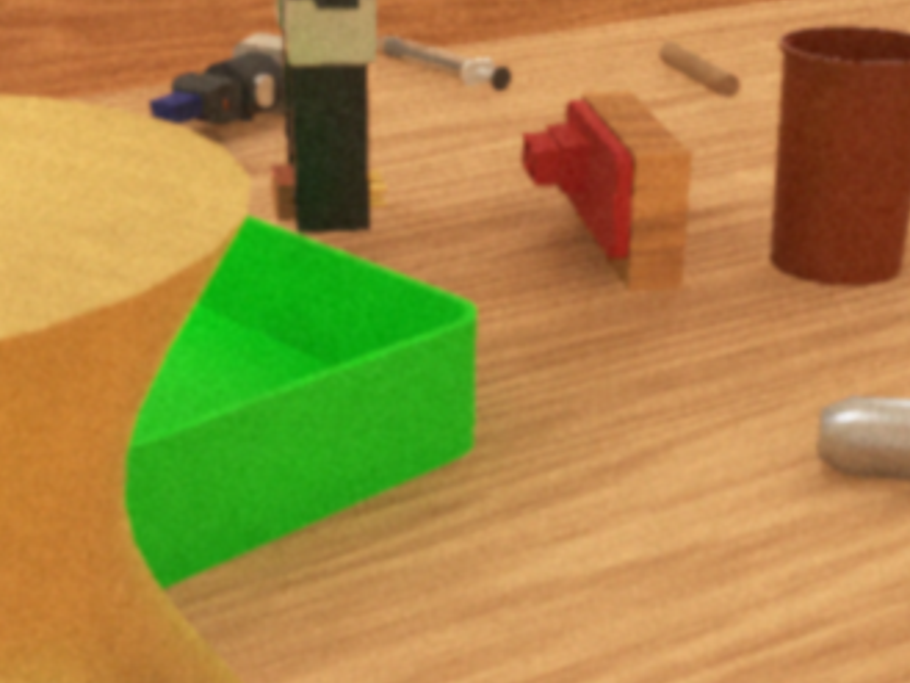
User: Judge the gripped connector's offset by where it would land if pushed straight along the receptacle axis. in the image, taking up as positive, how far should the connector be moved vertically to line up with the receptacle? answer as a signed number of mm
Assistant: +7.4 mm
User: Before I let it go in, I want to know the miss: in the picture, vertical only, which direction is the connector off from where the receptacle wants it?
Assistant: Down
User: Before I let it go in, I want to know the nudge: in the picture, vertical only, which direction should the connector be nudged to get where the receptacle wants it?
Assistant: Up
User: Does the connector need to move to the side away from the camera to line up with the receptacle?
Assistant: Yes
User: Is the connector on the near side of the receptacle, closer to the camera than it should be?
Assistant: Yes
